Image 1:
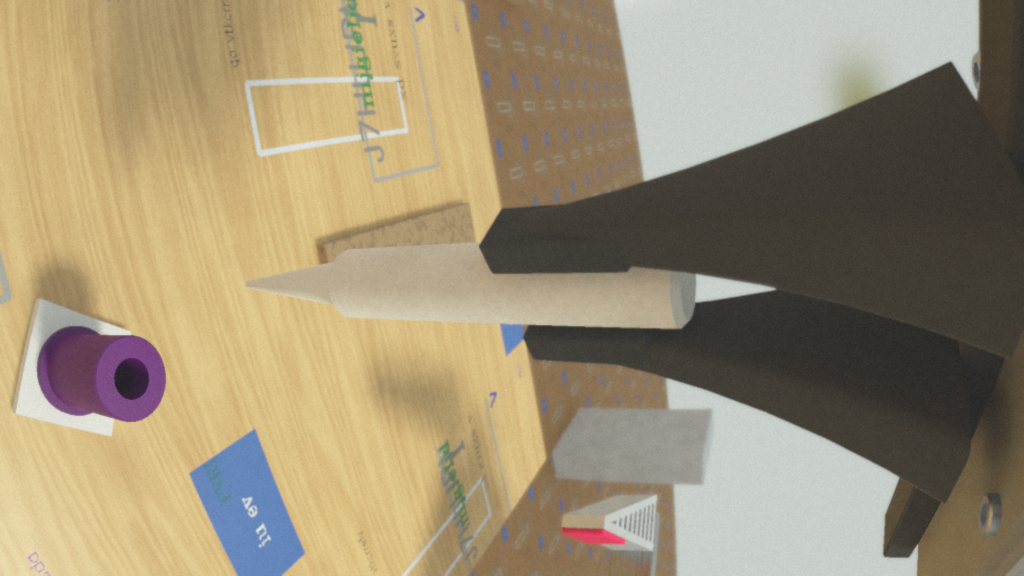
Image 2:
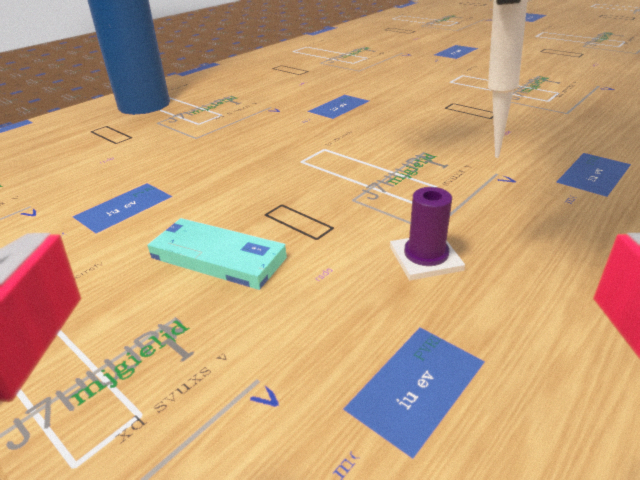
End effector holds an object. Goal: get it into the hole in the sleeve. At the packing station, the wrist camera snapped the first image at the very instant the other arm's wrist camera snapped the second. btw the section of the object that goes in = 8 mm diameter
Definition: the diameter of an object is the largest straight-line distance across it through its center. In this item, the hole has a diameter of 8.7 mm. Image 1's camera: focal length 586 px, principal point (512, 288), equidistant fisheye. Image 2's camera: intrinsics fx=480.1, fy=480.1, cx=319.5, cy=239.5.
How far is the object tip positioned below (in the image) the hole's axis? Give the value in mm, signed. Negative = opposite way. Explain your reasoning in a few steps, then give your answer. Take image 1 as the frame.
Tip at (248, 284), hole at (131, 378)
Gap along the axis ≈ 21.0 mm
Pushed straight in, it lands at (191, 289)
Its miss has a component of 89.7 px toward the top of the picture
Scale that way ≈ 4.69 px/mm
Offset = 89.7 / 4.69 = 19.1 mm
Final answer: -19.1
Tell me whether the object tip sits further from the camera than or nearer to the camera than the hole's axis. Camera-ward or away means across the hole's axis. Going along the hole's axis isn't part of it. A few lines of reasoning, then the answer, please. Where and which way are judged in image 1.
Image 1: tip at (248, 284), hole at (131, 378)
Image 2: tip at (497, 156), hole at (432, 195)
Let g be the gap along the axis, d the offset away from image 1's camera, and s the offset downward in image 1
s ≈ -19.1 mm
In image 1 it looks 21.2 mm out along the axis: 0.47 g + 0.87 d + 0.14 s = 21.2
In image 2 it looks 18.6 mm out along the axis: 0.87 g - 0.37 d - 0.34 s = 18.6
Solving: g = 20.8 mm, d = 16.2 mm
Final answer: Further
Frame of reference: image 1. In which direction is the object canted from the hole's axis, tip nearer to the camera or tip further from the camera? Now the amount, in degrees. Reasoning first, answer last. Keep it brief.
If it were straight, the object would be seen about 39° from end-on
It's seen about 35° from end-on
Its back end leans 39 - 35 = 4° nearer to the camera, so its tip points further from the camera
Final answer: Further, 4 degrees
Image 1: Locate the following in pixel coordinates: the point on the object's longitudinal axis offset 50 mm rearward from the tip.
(451, 282)
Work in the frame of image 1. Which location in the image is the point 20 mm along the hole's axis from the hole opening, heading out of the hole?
(180, 385)
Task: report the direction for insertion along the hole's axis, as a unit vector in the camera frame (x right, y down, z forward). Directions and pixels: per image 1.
[-0.90, 0.05, 0.42]
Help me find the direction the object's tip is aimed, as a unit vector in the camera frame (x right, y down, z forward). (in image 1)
[-0.87, 0.00, 0.49]
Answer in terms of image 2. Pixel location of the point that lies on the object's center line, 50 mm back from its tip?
(507, 32)
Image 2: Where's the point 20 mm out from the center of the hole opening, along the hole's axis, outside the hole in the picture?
(436, 156)
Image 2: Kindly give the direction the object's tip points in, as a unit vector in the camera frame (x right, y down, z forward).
[0.12, 0.83, 0.55]
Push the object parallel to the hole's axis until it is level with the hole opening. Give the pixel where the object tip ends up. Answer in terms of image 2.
(489, 199)
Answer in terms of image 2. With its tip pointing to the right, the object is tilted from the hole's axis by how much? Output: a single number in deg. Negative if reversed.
5
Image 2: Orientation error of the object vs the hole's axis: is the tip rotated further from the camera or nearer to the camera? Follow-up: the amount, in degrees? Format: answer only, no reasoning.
0 degrees
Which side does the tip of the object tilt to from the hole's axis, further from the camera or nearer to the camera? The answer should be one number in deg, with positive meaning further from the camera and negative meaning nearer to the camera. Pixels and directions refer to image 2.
0
